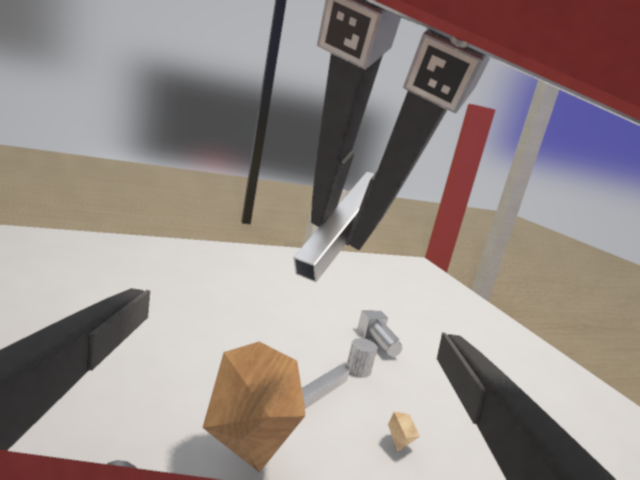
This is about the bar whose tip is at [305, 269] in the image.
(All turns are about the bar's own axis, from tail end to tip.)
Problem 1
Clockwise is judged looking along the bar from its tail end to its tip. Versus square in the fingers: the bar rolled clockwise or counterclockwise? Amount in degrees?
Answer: clockwise, 16 degrees
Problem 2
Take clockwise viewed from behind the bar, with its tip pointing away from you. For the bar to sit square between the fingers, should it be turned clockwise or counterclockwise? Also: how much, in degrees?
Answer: counterclockwise, 16 degrees
